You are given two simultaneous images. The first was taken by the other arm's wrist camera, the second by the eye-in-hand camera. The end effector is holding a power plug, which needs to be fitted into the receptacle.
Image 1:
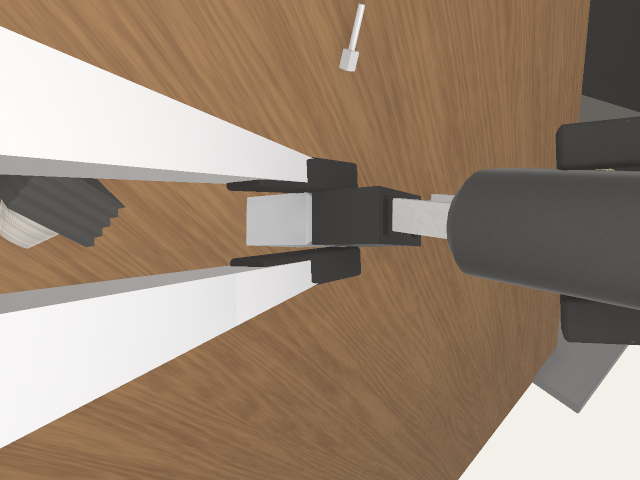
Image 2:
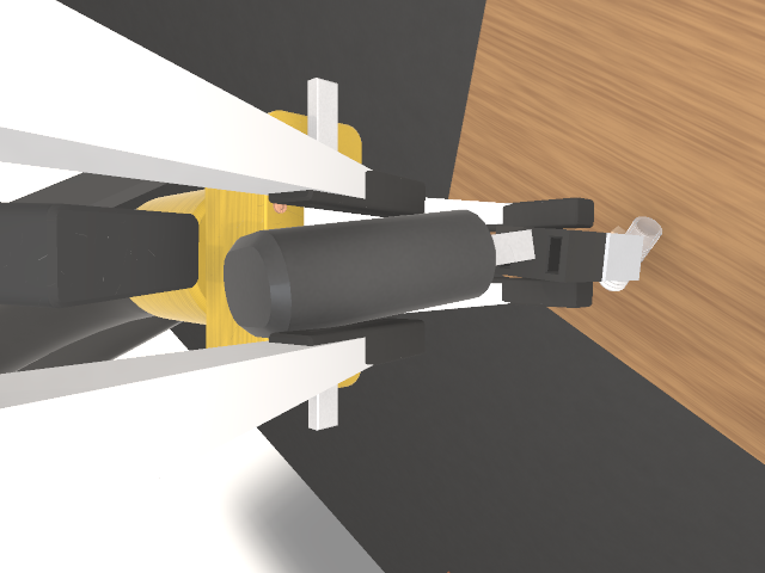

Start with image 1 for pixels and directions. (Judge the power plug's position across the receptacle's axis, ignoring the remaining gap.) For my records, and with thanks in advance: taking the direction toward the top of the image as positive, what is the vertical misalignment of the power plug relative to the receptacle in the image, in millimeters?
+1 mm

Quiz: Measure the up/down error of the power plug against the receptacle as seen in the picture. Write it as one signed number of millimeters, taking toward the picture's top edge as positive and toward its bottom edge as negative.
+1 mm

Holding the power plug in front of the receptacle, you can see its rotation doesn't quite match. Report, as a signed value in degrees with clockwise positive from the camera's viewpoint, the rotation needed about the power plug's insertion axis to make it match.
+10 degrees

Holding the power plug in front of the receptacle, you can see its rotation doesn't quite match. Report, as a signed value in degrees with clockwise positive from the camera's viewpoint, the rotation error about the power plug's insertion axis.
-10 degrees

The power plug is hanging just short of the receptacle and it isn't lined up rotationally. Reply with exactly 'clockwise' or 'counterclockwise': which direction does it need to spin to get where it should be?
clockwise

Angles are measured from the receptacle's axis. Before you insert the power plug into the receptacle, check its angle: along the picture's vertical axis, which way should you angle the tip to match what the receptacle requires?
Down

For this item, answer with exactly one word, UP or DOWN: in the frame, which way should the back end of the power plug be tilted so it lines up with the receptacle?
UP

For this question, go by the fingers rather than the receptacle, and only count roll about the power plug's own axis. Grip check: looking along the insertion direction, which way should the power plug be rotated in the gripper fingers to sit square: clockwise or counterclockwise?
Clockwise

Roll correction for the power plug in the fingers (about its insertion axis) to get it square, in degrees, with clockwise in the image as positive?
4°

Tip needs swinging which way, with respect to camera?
Toward the camera.

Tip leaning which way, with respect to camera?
Away from the camera.

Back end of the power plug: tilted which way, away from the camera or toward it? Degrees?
Toward the camera, 11°

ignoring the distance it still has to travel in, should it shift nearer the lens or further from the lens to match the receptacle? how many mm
further from the lens, 2 mm

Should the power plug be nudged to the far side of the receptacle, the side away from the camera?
Yes
